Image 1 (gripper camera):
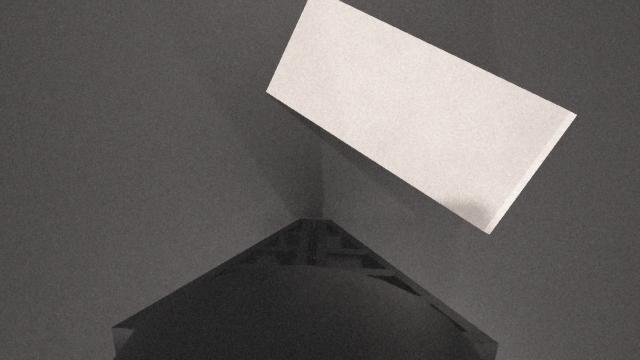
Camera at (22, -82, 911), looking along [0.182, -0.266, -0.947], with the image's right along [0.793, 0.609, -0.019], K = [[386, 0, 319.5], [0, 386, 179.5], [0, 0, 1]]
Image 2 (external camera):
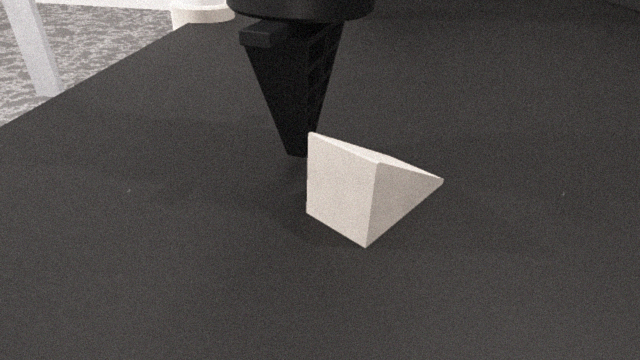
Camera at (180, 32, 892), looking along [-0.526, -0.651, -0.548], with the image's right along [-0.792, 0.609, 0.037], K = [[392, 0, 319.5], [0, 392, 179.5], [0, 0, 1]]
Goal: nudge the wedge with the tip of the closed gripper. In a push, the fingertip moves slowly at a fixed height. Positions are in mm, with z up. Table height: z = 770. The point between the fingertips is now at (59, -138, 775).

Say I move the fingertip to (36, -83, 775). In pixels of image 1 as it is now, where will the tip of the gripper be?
(359, 76)

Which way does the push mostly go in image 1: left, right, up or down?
up

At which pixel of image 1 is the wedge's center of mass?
(419, 113)

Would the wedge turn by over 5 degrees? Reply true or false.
true
